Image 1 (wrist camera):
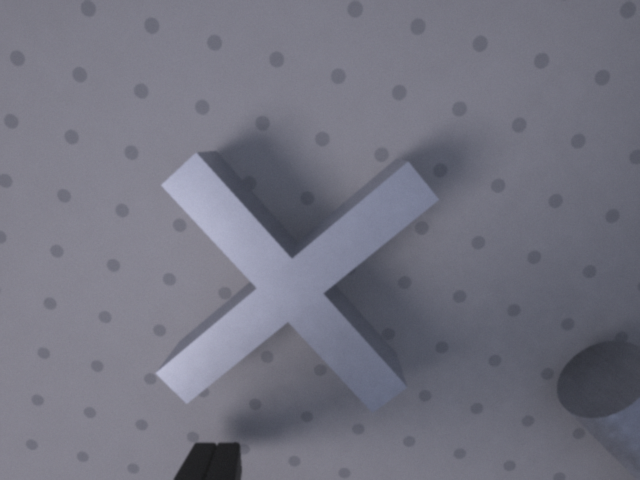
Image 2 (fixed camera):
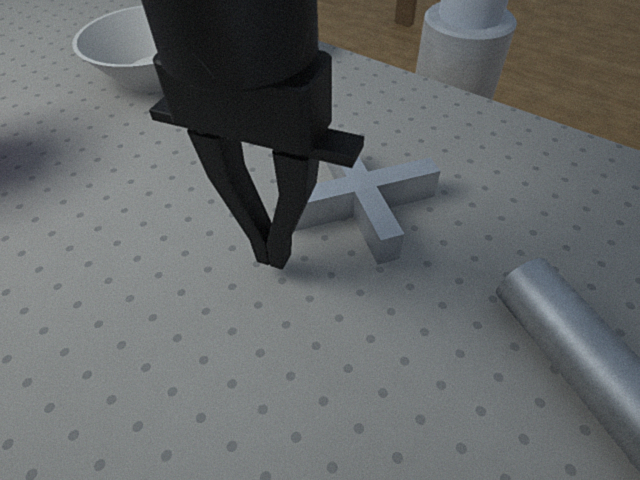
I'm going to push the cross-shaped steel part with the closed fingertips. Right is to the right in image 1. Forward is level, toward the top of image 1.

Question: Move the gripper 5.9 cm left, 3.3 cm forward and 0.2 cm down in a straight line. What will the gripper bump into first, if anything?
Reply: Nothing
